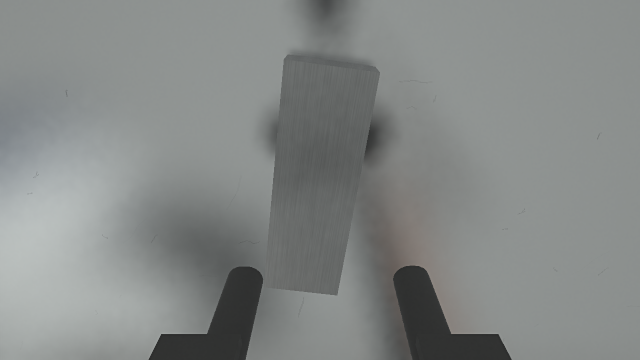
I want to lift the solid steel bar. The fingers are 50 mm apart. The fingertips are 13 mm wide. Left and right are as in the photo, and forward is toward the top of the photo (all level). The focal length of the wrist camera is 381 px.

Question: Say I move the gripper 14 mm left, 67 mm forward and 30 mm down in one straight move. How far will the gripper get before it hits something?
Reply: All the way

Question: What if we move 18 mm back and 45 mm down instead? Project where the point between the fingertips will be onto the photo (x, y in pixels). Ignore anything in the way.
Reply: (327, 249)

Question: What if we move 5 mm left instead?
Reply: (315, 278)

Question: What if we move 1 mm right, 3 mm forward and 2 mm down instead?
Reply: (329, 268)

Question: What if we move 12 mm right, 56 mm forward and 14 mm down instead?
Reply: (363, 126)
